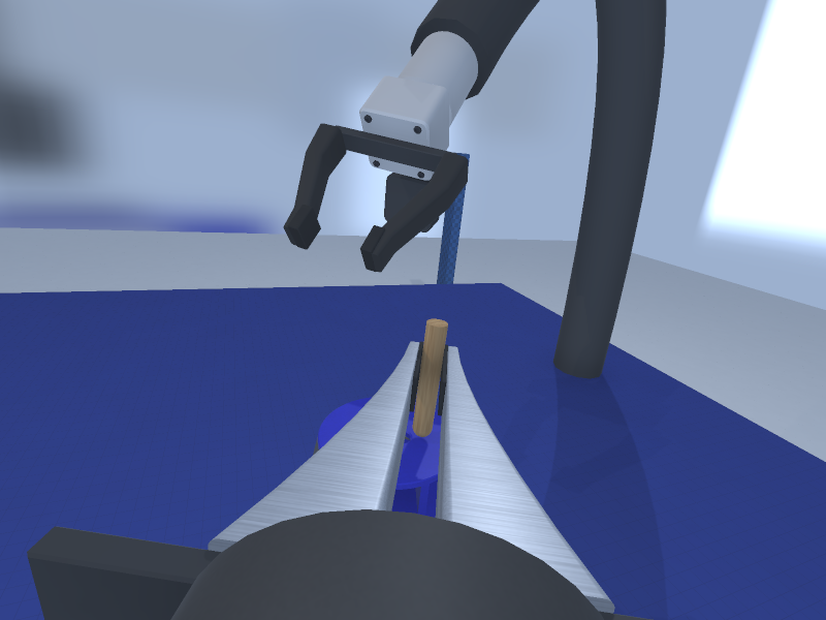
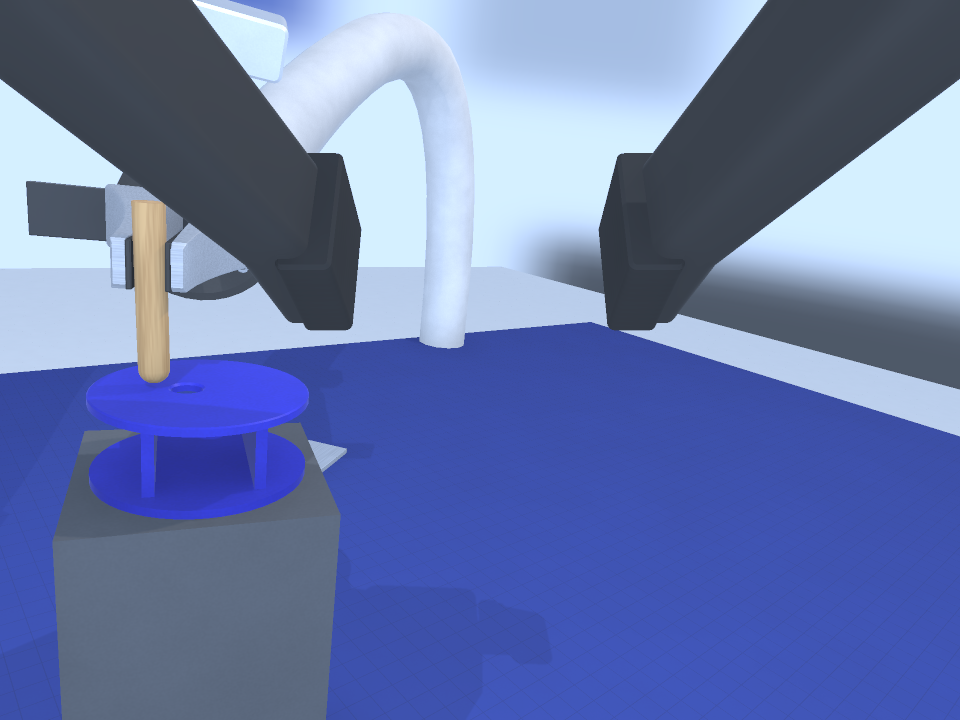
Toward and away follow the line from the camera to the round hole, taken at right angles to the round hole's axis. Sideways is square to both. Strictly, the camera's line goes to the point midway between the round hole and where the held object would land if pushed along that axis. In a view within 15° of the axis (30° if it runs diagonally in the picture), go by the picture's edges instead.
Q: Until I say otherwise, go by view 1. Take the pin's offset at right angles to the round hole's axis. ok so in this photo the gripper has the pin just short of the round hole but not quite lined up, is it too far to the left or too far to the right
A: too far to the right

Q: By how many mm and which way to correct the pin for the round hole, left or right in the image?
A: 8.3 mm left

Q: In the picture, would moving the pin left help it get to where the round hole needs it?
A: Yes
